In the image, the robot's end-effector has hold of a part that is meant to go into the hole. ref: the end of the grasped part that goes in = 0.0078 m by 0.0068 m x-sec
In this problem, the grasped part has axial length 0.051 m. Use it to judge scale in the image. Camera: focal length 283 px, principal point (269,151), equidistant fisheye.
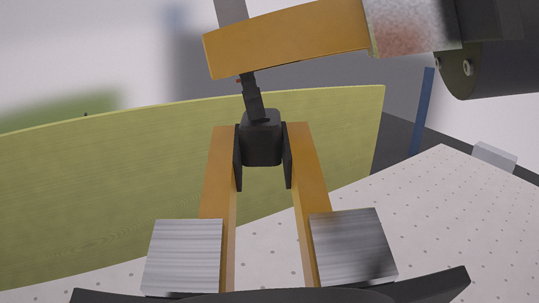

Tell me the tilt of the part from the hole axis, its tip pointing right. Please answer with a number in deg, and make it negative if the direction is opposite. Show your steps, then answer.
Tip at (257,117)
30 mm back along its center line: (239,42)
If it were straight, that would be at (254,39)
The difference has a component of 15.8 px left
At about 2.72 px/mm, that's 15.8 / 2.72 = 5.8 mm
Its back end leans asin(5.8 / 30) = 11° that way, so its tip points right
Answer: 11
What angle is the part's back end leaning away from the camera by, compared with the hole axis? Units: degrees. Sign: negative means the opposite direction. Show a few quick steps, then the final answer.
If it were straight, the part would be seen about 73° from end-on
It's seen about 82° from end-on
Its back end leans 82 - 73 = 9° away from the camera, so its tip points toward the camera
Answer: 9
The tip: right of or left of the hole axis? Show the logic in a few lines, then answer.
Tip at (257,117), hole at (260,120)
Gap along the axis ≈ 1.0 mm
Pushed straight in, it lands at (257,120)
Its miss has a component of 3.3 px left
Scale that way ≈ 2.59 px/mm
Offset = 3.3 / 2.59 = 1.3 mm
Answer: left
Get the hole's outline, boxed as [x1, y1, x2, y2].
[251, 117, 269, 123]
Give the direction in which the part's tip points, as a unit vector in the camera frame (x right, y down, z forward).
[0.22, 0.94, 0.27]
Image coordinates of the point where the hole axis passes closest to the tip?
(260,117)
